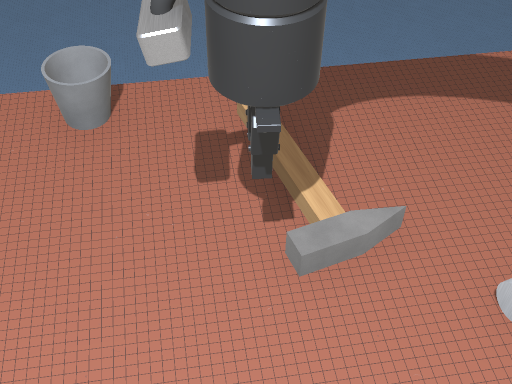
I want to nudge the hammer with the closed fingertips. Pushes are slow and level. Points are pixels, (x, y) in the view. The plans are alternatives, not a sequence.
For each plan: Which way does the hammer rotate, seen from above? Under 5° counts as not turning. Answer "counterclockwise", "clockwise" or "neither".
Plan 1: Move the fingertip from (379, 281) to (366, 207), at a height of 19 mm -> counterclockwise
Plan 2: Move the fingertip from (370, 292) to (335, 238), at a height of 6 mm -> neither
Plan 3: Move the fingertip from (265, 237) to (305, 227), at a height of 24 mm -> neither
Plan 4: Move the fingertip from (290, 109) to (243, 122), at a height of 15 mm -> counterclockwise
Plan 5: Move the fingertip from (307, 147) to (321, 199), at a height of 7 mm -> counterclockwise
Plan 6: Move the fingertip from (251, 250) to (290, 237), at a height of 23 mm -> neither
